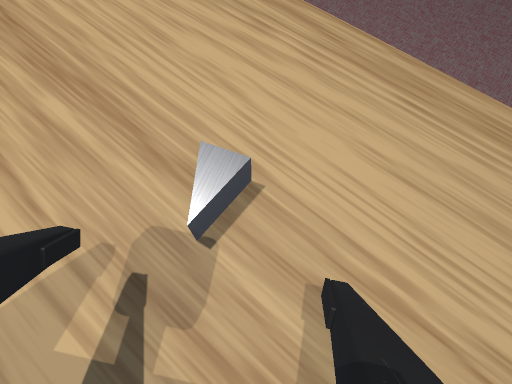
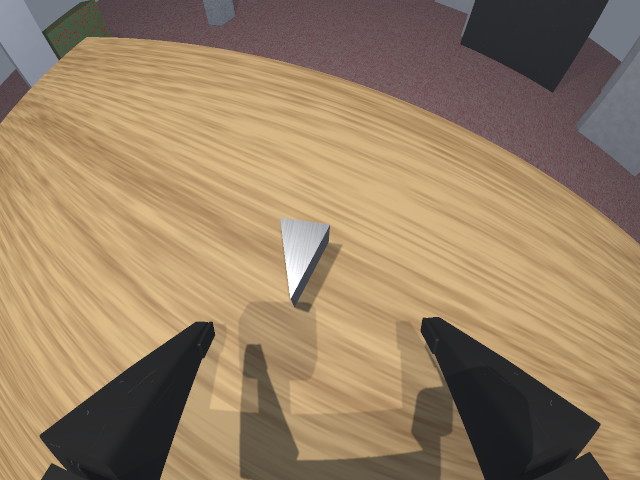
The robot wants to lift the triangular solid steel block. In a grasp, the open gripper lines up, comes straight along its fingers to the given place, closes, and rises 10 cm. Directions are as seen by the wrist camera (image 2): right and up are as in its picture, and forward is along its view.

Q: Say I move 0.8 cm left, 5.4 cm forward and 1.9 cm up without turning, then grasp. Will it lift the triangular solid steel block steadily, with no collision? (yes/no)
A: yes
